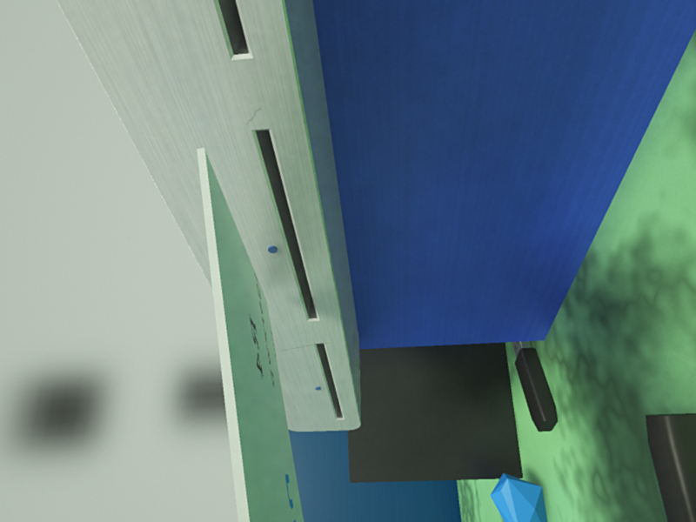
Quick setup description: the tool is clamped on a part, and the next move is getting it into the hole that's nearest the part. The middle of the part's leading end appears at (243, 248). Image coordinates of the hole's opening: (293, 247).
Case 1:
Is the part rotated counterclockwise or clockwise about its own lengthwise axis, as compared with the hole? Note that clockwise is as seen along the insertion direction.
clockwise
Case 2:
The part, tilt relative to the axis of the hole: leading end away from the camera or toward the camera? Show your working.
If it were straight, the part would be seen about 48° from end-on
It's seen about 61° from end-on
Its tail end leans 61 - 48 = 13° away from the camera, so its leading end points toward the camera
Final answer: toward
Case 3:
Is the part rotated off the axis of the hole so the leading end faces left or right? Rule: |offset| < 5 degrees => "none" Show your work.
Leading end at (243, 248)
30 mm back along its center line: (269, 422)
If it were straight, that would be at (205, 413)
The difference has a component of 64.3 px right
At about 7.24 px/mm, that's 64.3 / 7.24 = 8.9 mm
Its tail end leans asin(8.9 / 30) = 17° that way, so its leading end points left
Final answer: left
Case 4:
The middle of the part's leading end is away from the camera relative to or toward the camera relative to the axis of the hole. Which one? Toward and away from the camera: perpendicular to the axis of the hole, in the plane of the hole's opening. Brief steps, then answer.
Leading end at (243, 248), hole at (293, 247)
Gap along the axis ≈ 10.1 mm
Pushed straight in, it lands at (251, 211)
Its miss has a component of 28.6 px toward the camera
Scale that way ≈ 3.47 px/mm
Offset = 28.6 / 3.47 = 8.2 mm
Final answer: toward
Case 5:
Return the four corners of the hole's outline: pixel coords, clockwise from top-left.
(255, 133), (268, 131), (317, 319), (308, 320)
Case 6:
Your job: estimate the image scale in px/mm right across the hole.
4.7
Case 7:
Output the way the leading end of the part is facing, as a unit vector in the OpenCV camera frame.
[-0.23, -0.88, 0.41]
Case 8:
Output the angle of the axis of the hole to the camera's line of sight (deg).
47 degrees
